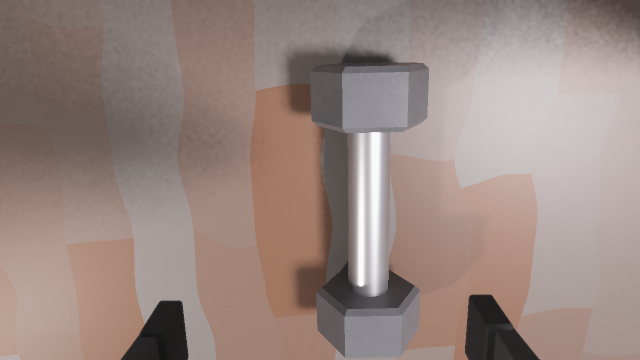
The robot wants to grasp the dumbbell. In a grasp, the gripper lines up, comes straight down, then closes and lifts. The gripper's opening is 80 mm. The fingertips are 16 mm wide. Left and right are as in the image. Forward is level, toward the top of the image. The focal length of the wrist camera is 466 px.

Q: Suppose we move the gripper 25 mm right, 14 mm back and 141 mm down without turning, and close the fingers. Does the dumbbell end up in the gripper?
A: Yes

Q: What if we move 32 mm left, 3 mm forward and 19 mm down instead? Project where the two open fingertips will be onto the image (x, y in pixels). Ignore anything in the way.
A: (101, 286) and (348, 281)

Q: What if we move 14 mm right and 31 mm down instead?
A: (249, 277) and (478, 273)

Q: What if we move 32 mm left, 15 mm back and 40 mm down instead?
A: (133, 303) and (345, 299)
